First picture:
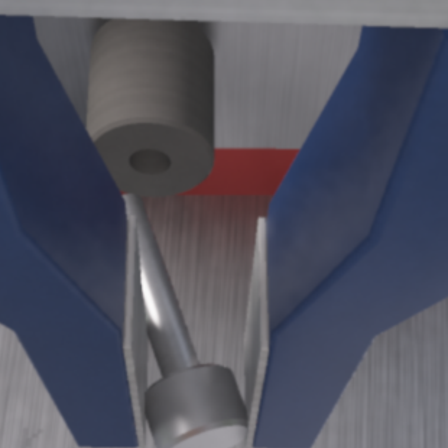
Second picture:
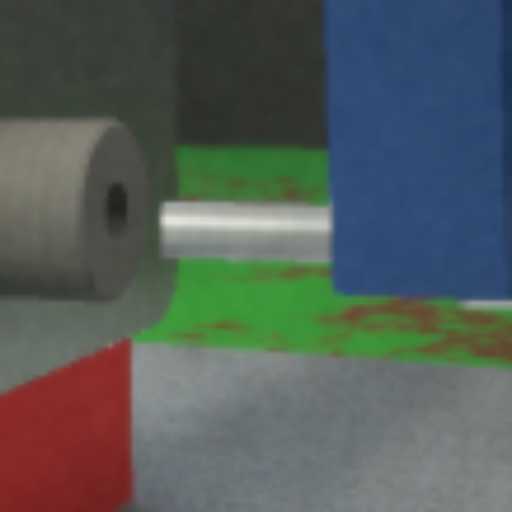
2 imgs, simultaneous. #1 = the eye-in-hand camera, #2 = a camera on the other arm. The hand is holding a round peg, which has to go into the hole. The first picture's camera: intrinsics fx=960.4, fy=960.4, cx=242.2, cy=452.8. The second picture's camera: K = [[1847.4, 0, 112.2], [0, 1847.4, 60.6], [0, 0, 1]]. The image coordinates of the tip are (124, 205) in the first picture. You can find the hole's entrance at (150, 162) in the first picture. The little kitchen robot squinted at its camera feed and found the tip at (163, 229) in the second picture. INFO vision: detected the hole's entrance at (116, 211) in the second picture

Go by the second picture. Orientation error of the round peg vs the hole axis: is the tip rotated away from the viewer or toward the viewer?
toward
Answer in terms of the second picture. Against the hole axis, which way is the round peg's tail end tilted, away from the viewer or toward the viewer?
away
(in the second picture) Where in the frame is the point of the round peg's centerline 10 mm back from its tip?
(298, 233)
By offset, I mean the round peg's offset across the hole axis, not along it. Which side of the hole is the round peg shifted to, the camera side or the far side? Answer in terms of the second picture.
The camera side, 2.6 mm.
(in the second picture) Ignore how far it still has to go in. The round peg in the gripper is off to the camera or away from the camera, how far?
To the camera, 2.6 mm.
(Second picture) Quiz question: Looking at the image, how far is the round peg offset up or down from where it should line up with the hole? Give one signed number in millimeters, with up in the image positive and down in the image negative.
-1.2 mm
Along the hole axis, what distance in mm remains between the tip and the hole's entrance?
4.9 mm
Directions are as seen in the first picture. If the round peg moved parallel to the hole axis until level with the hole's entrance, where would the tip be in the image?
(125, 167)
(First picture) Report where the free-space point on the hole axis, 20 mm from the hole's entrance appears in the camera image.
(145, 329)
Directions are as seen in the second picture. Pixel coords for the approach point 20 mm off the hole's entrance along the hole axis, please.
(372, 218)
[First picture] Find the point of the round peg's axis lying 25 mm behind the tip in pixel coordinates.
(196, 414)
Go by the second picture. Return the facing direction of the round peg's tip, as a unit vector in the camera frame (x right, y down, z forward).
[-1.00, -0.03, 0.08]
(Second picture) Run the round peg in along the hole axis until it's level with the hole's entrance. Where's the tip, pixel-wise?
(102, 227)
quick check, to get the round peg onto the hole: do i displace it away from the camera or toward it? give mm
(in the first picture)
toward the camera, 1.2 mm
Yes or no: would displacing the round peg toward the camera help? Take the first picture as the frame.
Yes
